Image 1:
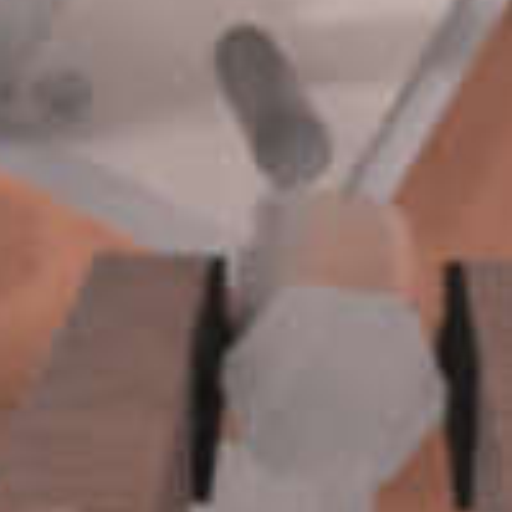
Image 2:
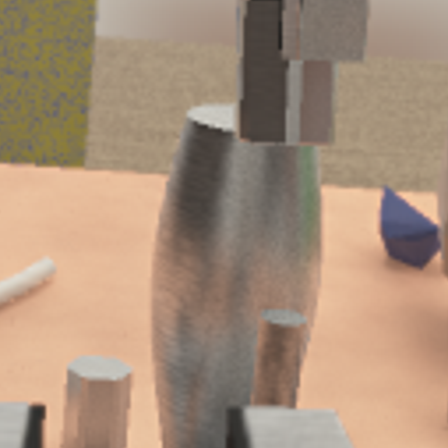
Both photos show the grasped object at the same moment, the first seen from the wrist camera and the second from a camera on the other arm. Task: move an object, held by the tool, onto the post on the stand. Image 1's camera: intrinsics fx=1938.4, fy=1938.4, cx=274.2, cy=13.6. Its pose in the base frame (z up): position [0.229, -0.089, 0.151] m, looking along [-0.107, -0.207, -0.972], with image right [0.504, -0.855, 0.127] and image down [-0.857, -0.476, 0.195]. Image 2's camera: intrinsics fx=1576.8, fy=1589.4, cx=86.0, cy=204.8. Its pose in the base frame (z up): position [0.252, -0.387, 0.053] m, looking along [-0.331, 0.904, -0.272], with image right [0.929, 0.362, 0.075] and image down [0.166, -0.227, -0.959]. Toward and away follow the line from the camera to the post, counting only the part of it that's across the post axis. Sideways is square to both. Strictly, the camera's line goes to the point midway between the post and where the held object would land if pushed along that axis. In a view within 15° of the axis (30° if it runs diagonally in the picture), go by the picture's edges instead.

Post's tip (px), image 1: (292, 149)
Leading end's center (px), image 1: (334, 279)
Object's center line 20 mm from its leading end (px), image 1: (334, 372)
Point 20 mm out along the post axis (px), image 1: (322, 208)
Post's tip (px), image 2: (283, 317)
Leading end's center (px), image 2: (283, 141)
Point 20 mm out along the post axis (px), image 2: (296, 202)
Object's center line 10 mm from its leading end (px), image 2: (286, 80)
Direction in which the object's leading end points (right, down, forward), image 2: [-0.03, 0.99, 0.12]
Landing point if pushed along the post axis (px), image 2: (264, 315)
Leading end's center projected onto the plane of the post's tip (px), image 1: (287, 180)

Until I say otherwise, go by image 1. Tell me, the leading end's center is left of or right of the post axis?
Left

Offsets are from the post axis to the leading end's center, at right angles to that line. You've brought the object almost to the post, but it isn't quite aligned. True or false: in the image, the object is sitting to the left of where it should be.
True

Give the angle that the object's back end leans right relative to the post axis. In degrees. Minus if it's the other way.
-9

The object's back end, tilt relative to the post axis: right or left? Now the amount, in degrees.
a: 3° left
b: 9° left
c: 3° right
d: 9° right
b

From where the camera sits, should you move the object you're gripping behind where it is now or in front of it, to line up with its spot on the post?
In front

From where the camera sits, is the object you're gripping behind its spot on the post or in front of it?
Behind

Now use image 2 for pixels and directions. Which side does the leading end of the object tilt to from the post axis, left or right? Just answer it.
Right
